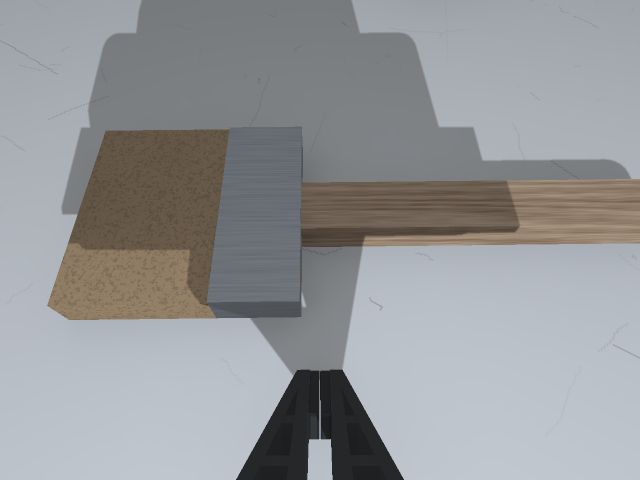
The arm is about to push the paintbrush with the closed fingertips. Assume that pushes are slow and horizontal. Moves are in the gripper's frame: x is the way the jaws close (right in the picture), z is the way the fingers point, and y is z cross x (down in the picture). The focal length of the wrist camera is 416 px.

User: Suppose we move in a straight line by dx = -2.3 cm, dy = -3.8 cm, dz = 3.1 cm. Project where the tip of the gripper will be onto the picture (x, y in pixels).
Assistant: (250, 229)

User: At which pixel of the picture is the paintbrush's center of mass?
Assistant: (295, 214)

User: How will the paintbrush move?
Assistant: It slides, and turns clockwise by about 15° (seen from above).
